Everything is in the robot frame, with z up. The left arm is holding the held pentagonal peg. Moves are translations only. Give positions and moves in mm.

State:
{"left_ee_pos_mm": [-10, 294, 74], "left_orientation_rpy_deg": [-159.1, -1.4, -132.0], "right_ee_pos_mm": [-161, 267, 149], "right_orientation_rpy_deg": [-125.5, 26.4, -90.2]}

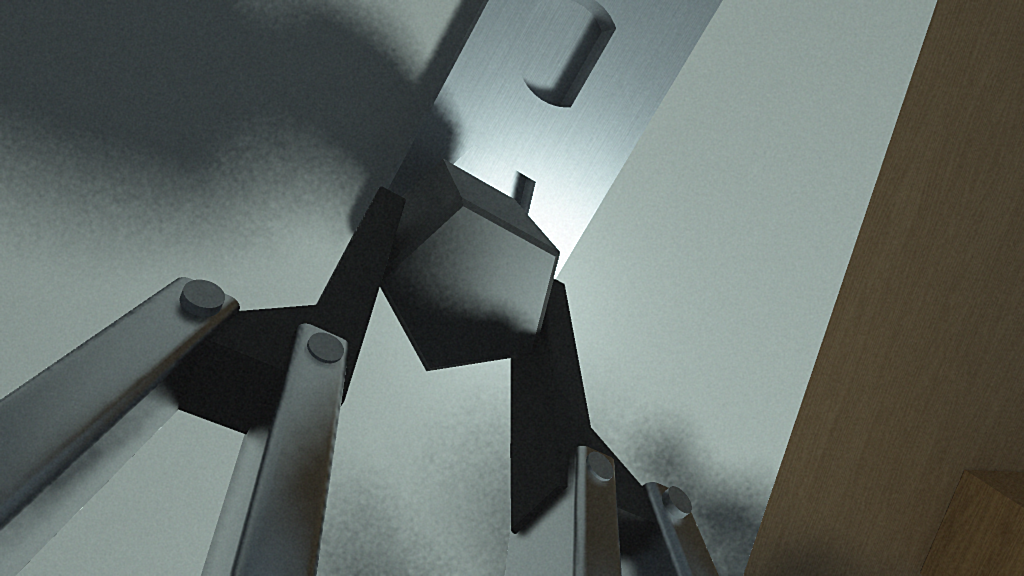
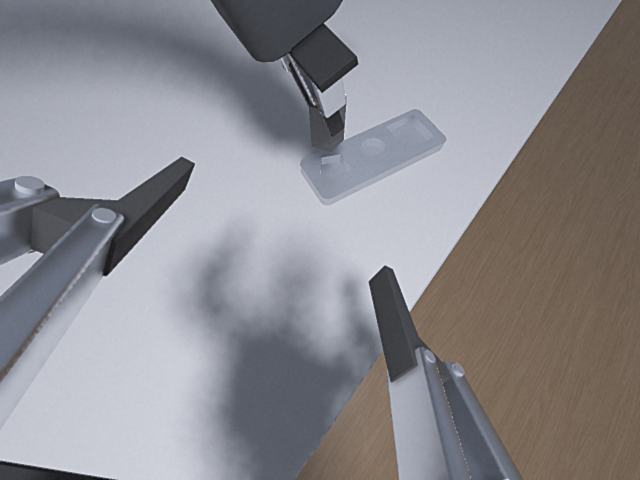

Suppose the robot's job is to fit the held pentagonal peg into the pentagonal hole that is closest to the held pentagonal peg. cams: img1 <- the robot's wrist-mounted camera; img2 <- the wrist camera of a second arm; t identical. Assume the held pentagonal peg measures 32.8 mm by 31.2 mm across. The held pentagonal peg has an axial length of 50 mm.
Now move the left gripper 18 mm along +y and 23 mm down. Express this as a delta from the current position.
[0, 18, -23]
